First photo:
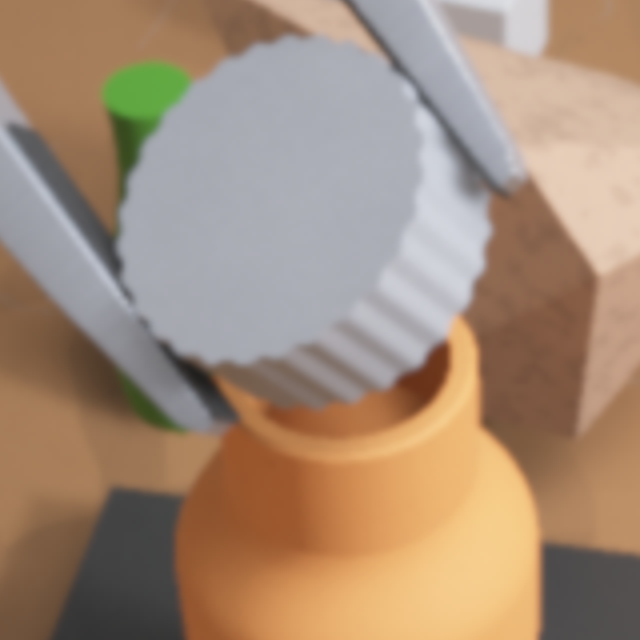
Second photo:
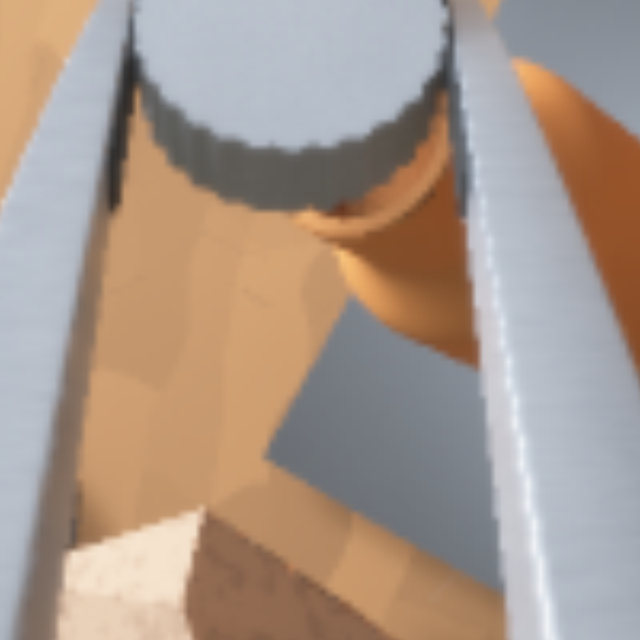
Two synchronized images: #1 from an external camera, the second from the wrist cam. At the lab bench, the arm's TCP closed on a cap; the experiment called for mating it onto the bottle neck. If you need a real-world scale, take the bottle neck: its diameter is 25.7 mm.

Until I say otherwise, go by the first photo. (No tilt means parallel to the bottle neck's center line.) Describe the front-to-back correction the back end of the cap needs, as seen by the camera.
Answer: Leaning away from the camera

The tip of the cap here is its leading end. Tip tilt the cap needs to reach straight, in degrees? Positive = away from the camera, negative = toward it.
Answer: -21°

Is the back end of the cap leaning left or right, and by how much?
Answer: Left, 28°

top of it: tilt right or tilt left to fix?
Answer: right
